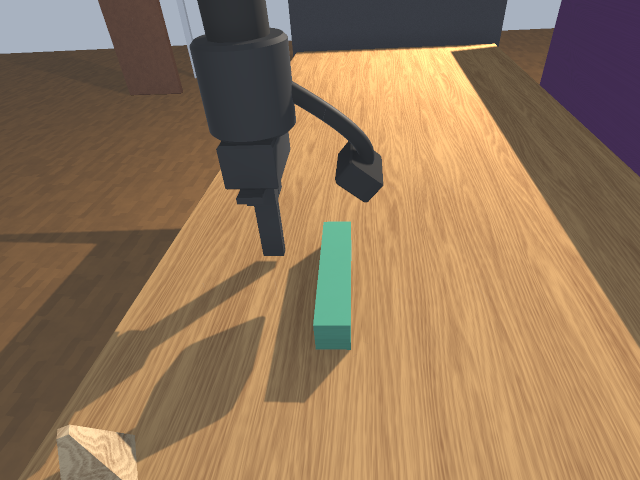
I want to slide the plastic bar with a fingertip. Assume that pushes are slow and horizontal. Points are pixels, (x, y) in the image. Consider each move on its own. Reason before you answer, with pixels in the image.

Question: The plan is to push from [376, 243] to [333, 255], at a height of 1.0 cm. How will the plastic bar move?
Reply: Center of mass: [335, 277]
Looking along the push, its line passes 3.4 cm right of the center of mass.
Pushing on the right turns it counterclockwise.
Answer: It slides, and turns counterclockwise by about 20° (seen from above).

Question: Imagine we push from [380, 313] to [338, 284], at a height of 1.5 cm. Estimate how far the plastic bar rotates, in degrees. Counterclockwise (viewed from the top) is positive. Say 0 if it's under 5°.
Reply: Center of mass: [335, 277]
Looking along the push, its line passes 0.6 cm left of the center of mass.
Pushing on the left turns it clockwise.
Answer: -15
